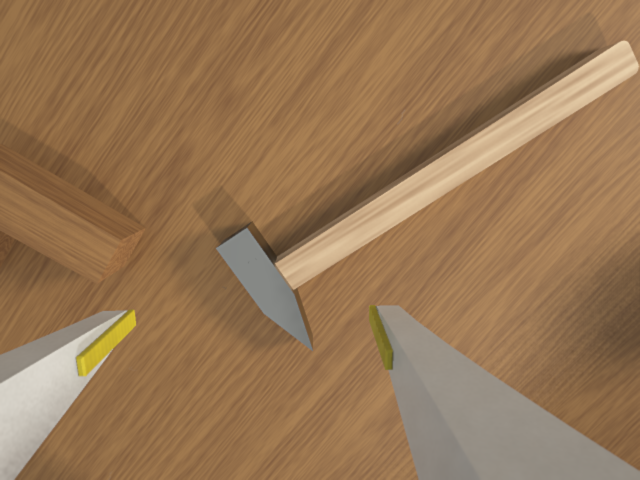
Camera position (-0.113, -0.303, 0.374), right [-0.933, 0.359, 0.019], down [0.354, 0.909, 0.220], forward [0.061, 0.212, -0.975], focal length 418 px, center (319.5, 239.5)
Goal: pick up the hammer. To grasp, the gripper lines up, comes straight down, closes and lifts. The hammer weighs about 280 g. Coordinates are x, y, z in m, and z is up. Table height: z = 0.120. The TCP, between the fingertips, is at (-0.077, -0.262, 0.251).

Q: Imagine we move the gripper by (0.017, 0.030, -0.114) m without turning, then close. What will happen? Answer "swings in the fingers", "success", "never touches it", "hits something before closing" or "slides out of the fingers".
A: success

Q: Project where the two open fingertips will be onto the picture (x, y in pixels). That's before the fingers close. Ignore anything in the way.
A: (211, 294) and (333, 292)

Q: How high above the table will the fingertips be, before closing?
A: 0.017 m

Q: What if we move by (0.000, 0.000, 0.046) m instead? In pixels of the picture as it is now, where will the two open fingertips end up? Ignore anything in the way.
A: (44, 406) and (398, 398)

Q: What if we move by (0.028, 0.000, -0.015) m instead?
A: (81, 325) and (289, 321)
